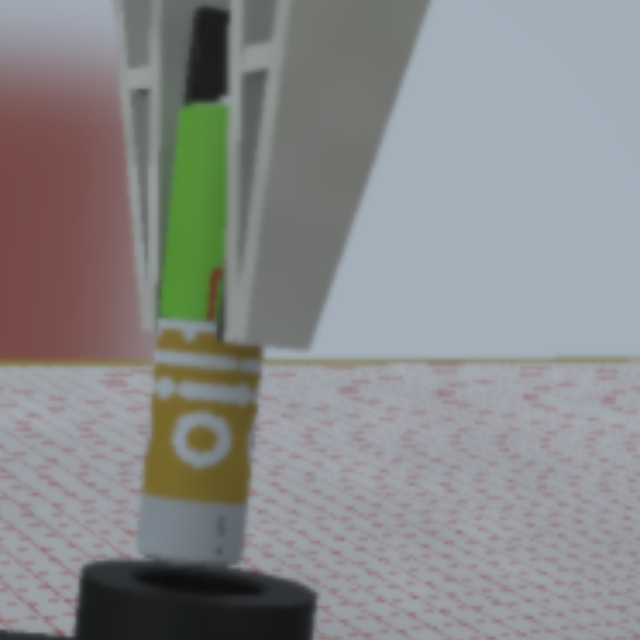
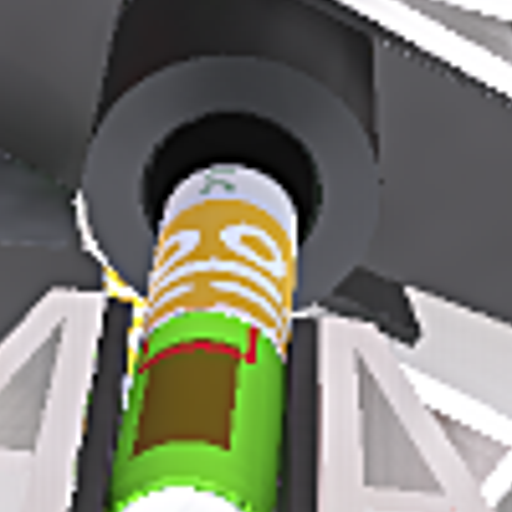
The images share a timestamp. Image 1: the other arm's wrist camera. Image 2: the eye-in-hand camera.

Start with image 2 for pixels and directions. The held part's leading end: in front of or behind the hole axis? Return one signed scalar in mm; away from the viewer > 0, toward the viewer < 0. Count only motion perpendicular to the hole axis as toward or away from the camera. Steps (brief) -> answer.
Image 2: tip at (230, 225), hole at (231, 193)
Image 1: tip at (188, 557), hole at (199, 581)
Let g be the gap along the axis, d the offset away from image 2's camera, and s the offset to the right in image 2
s ≈ 0.1 mm
In image 2 it looks 2.5 mm out along the axis: 0.44 g + 0.9 d = 2.5
In image 1 it looks 2.1 mm out along the axis: 0.99 g - 0.08 d - 0.14 s = 2.1
Solving: g = 2.3 mm, d = 1.7 mm
Final answer: 1.7
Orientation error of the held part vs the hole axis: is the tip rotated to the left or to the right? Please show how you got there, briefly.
Tip at (230, 225)
30 mm back along its center line: (201, 432)
If it were straight, that would be at (214, 434)
The difference has a component of 13.4 px to the left
At about 15.24 px/mm, that's 13.4 / 15.24 = 0.9 mm
Its tail end leans asin(0.9 / 30) = 2° that way, so its tip points to the right
Final answer: Right
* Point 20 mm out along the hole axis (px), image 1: (223, 380)
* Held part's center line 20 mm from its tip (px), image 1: (209, 355)
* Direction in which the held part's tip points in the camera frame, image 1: [-0.10, 0.99, 0.01]
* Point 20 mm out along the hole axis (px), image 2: (221, 319)
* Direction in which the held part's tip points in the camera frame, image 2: [0.05, -0.30, 0.95]
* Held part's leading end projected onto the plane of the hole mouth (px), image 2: (231, 212)
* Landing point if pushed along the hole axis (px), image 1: (185, 581)
